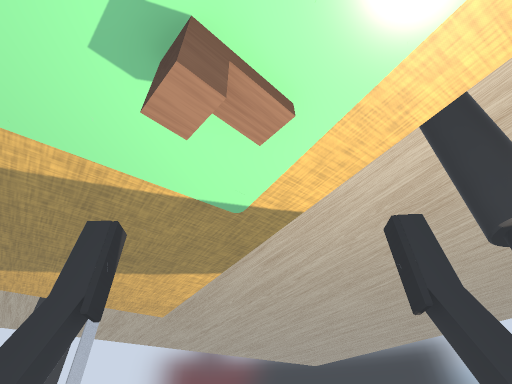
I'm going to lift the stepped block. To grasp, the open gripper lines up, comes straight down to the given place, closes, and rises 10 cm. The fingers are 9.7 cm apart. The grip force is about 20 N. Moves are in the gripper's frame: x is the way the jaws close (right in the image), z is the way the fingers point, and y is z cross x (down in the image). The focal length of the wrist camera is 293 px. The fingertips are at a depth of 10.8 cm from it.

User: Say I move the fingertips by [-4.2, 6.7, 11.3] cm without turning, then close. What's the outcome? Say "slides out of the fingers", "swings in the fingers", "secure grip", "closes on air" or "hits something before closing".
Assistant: closes on air

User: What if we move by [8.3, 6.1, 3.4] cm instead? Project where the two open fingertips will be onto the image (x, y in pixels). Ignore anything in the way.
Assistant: [312, 231] and [472, 228]

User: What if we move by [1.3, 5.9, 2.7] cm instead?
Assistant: [193, 244] and [360, 240]

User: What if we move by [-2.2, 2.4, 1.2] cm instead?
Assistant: [100, 235] and [312, 231]

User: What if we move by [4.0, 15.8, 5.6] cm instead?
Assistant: [246, 270] and [353, 268]
